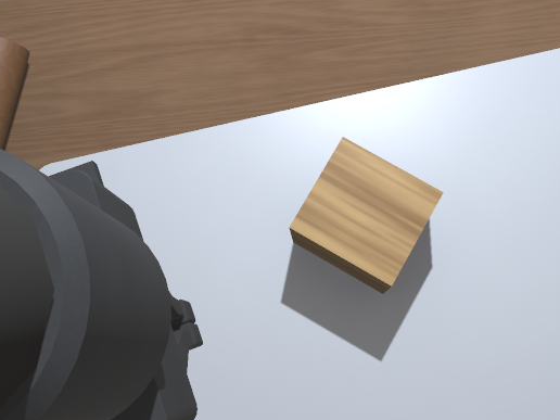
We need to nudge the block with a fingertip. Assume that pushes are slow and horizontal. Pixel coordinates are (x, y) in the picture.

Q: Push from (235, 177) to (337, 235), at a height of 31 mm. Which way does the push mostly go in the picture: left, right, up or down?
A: right

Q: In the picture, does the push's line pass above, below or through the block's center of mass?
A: Below it

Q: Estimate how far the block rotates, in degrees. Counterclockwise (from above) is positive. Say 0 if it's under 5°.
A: 32
